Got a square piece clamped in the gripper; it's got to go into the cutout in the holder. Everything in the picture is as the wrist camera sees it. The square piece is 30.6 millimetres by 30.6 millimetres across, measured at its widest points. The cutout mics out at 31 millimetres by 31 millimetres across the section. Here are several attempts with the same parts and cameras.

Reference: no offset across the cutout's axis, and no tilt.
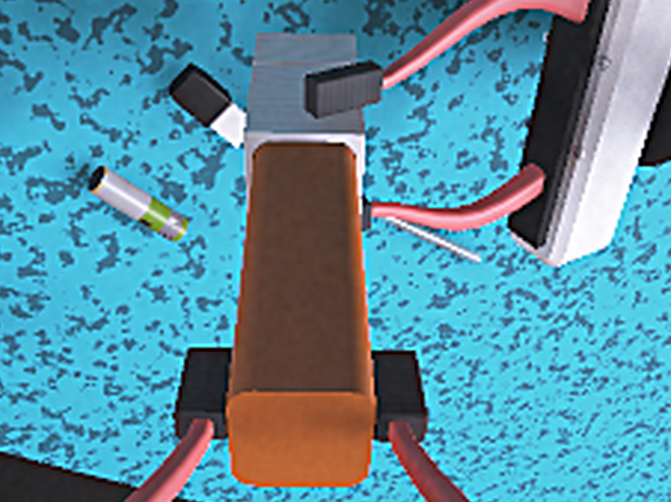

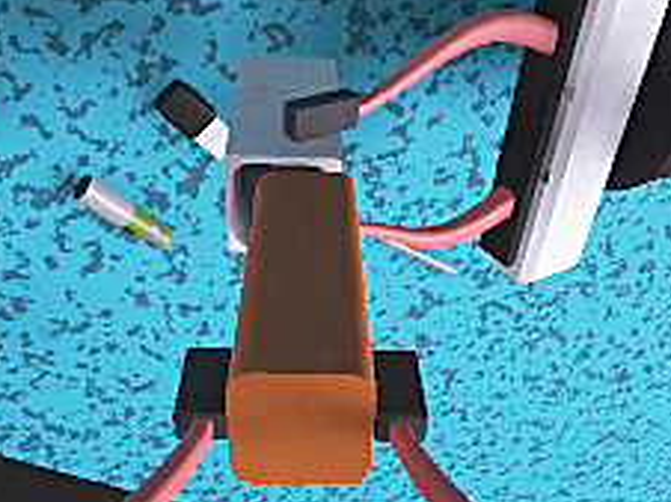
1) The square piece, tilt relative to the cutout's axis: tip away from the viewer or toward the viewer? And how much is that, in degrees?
7 degrees away

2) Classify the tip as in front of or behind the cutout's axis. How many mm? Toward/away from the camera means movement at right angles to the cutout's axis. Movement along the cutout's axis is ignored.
0.6 mm in front

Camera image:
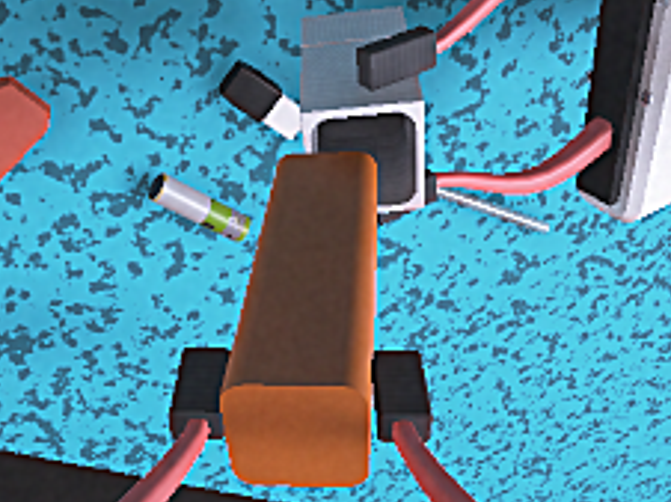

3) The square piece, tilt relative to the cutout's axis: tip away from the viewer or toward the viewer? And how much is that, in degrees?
3 degrees away

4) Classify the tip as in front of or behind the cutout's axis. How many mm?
10.0 mm behind

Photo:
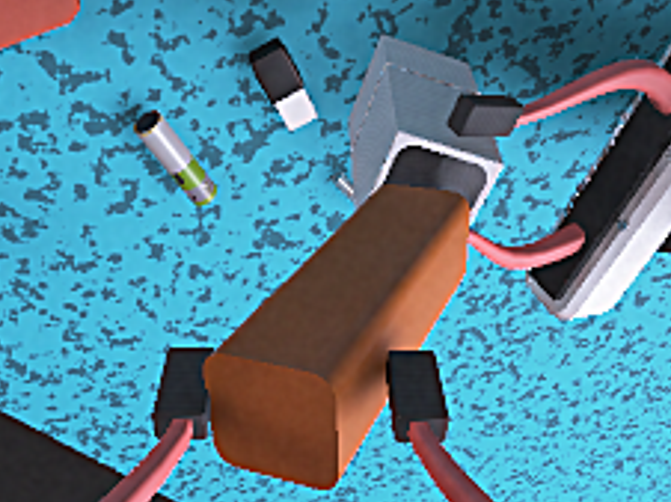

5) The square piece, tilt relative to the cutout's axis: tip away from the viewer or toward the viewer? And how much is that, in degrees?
15 degrees away

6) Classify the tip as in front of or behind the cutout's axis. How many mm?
3.4 mm behind

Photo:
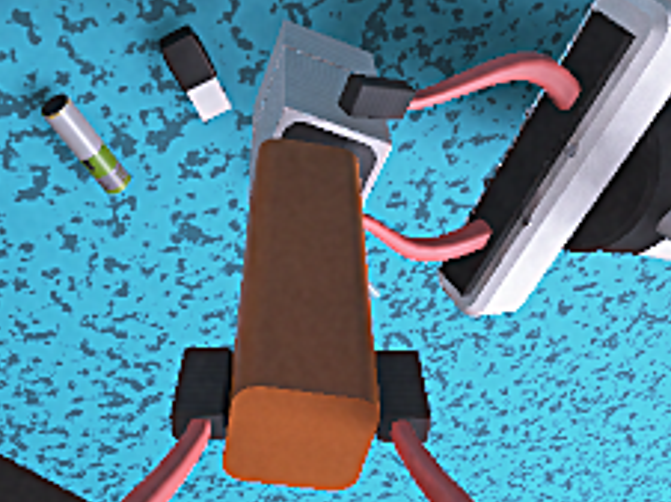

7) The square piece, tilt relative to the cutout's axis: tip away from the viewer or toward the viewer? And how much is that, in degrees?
2 degrees toward

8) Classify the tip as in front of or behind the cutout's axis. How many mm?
1.8 mm in front

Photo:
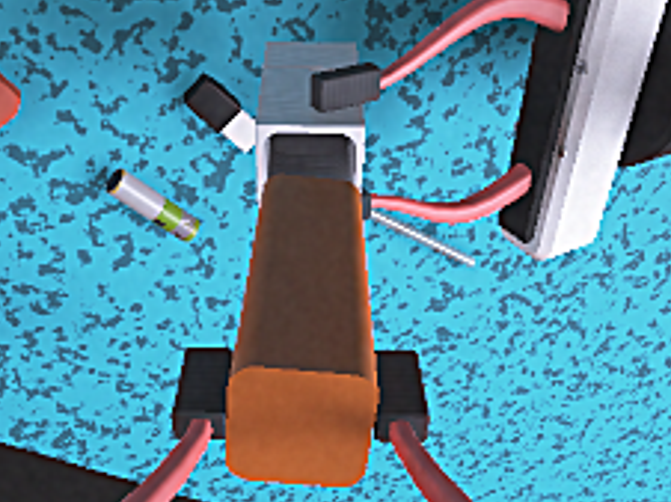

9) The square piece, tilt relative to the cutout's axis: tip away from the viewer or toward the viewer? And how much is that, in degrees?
7 degrees away

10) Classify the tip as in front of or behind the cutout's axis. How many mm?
3.0 mm behind
